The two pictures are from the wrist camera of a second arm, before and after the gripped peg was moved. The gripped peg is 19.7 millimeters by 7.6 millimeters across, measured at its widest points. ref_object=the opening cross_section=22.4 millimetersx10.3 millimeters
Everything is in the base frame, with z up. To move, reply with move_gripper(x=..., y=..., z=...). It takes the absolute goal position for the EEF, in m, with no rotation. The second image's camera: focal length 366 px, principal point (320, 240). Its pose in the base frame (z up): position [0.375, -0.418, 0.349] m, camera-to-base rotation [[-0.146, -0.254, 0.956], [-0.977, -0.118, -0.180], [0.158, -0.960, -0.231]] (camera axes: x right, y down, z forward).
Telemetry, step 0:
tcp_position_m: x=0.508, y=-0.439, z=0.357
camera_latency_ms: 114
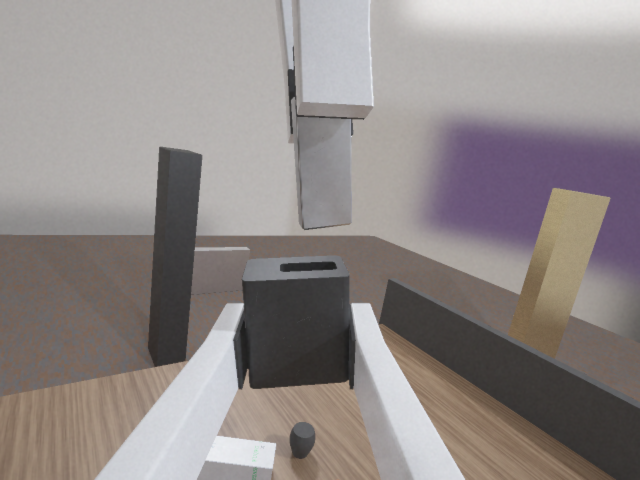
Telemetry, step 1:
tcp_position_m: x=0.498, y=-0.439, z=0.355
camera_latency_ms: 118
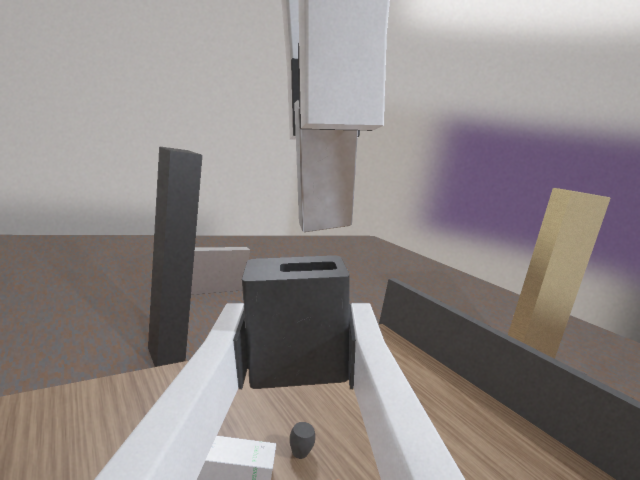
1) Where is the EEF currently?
x=0.498, y=-0.439, z=0.355
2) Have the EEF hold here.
move_gripper(x=0.498, y=-0.439, z=0.355)
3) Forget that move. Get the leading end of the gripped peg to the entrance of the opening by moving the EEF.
move_gripper(x=0.498, y=-0.435, z=0.337)
